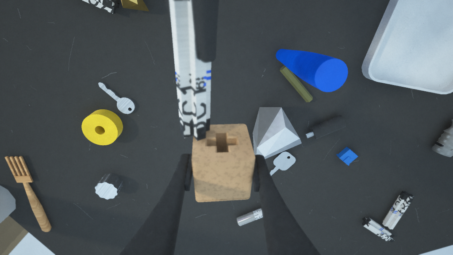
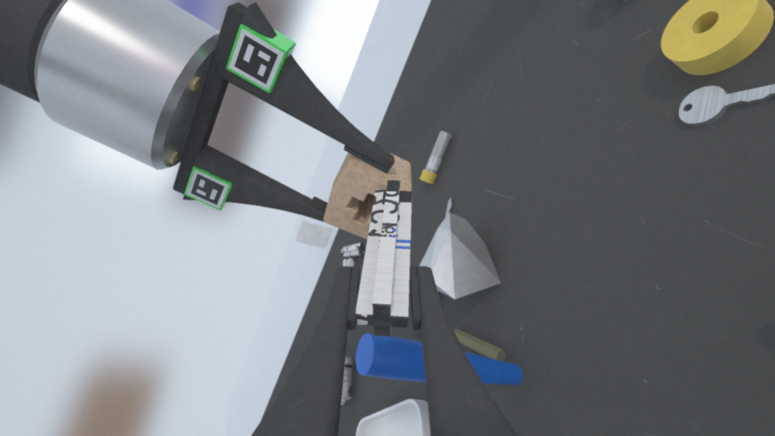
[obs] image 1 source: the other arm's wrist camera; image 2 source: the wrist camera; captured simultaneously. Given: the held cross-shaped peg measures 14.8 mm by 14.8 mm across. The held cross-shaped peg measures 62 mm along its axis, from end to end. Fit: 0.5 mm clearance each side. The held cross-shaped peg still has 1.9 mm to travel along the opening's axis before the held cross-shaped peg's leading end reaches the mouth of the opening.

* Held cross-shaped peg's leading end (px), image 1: (195, 132)
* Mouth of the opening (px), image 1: (221, 141)
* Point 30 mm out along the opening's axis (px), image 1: (222, 88)
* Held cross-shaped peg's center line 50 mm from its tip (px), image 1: (192, 33)
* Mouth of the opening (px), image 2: (366, 210)
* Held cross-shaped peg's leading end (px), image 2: (393, 194)
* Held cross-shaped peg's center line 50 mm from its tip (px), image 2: (384, 288)
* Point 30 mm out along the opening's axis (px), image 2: (360, 258)
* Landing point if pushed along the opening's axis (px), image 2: (393, 192)
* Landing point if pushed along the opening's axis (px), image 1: (195, 134)
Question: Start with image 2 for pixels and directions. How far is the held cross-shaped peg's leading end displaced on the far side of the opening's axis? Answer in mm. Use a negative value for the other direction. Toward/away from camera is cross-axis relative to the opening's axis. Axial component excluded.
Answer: -10
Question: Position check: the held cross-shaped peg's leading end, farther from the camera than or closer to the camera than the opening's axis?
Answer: Closer
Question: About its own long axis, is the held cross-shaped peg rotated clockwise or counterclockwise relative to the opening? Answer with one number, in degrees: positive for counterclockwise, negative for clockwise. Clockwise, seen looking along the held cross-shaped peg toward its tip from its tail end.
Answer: 26.7
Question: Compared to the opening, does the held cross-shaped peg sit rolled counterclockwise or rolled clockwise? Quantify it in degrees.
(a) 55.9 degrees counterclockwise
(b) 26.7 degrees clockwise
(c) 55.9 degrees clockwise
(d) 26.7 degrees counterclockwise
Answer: d
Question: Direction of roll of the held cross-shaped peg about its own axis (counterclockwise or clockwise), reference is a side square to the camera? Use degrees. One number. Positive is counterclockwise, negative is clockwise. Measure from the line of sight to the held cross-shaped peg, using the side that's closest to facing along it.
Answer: 3.6
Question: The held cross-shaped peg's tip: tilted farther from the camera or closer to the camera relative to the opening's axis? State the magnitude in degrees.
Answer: Closer, 1.5 degrees
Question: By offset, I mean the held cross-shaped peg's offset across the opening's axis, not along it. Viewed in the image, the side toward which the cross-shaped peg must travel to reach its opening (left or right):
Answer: Left
